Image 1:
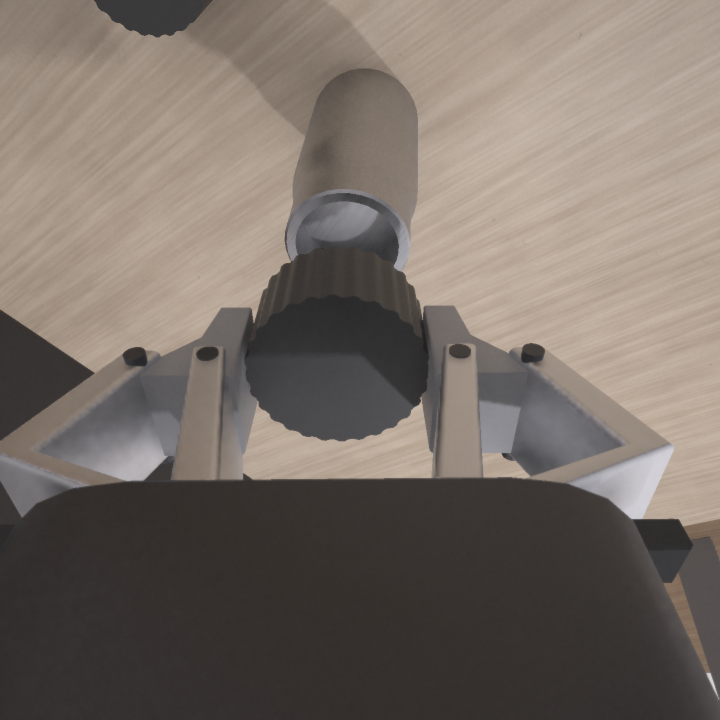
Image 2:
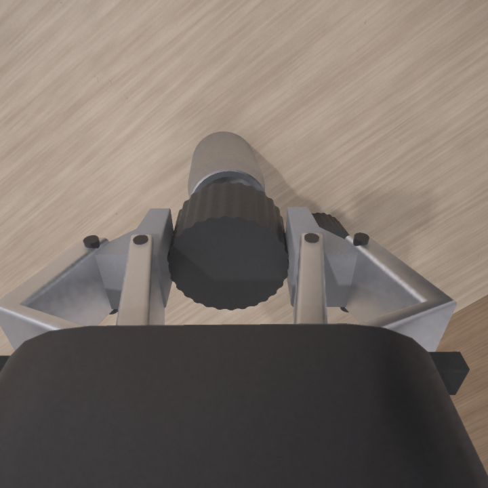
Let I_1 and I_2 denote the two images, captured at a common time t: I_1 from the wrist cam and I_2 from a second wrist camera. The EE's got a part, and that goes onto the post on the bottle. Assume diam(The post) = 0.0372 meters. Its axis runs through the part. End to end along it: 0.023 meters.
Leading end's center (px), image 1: [340, 320]
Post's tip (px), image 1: [347, 247]
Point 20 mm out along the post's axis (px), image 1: [340, 291]
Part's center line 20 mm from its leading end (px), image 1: [337, 366]
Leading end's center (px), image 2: [230, 229]
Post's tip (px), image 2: [228, 208]
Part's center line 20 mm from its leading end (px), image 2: [228, 261]
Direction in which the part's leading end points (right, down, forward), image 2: [0.00, -0.60, 0.80]
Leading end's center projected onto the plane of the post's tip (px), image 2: [227, 204]
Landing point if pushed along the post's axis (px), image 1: [349, 254]
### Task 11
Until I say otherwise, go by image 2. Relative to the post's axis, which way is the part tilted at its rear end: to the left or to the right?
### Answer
Left
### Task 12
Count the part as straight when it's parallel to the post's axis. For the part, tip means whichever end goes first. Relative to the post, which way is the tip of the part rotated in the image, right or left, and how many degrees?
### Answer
Right, 5 degrees
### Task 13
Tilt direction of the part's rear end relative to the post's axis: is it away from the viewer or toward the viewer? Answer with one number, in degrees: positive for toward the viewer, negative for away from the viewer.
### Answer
-10
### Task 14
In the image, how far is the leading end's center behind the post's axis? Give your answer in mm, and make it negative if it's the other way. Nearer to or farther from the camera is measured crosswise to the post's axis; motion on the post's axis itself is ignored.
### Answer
-2.3
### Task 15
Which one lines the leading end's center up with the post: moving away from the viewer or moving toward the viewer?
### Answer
Away
